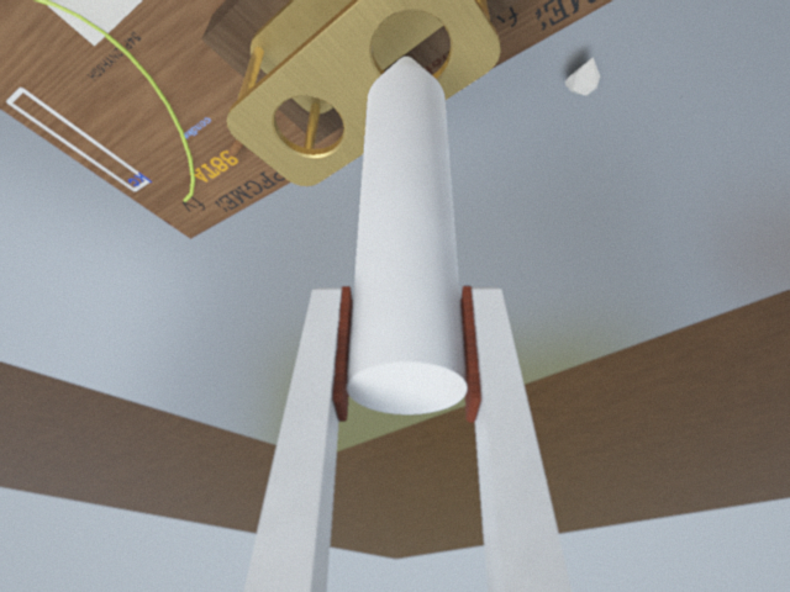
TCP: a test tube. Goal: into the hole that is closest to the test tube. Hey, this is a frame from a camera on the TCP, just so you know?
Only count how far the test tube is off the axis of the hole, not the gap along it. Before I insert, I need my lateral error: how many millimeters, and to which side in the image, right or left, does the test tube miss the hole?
1.8 mm, left

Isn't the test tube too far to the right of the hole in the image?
No

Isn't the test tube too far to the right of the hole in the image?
No
